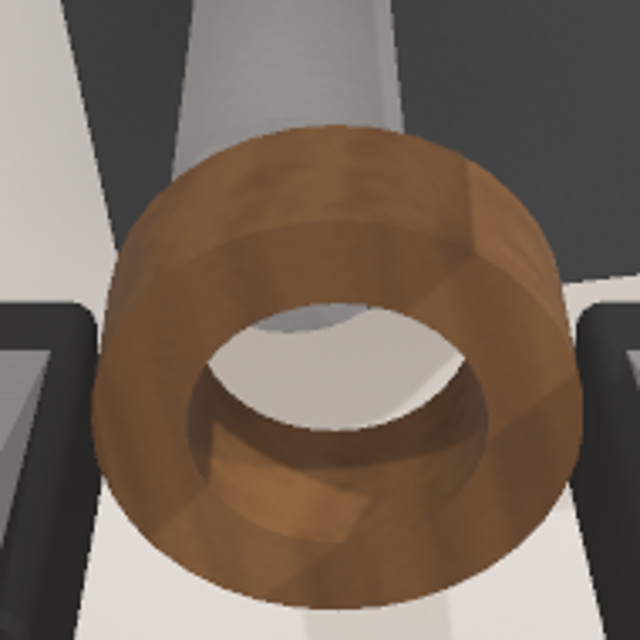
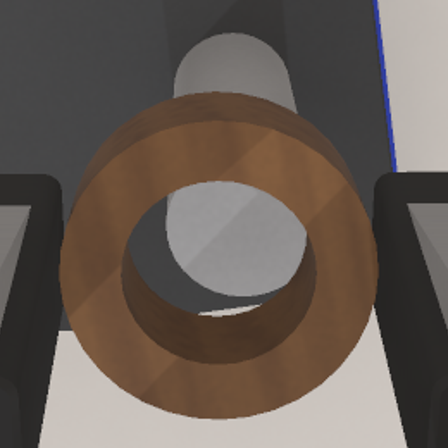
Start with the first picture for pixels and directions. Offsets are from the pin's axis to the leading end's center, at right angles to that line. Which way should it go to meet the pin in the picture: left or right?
Left

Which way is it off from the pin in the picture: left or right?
Right

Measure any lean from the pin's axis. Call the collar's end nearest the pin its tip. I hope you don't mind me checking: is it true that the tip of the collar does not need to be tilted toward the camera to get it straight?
Yes

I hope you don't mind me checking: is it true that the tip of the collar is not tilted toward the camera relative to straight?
No

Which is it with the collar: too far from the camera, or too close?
Too far from the camera, 2 mm.

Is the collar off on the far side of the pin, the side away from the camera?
Yes
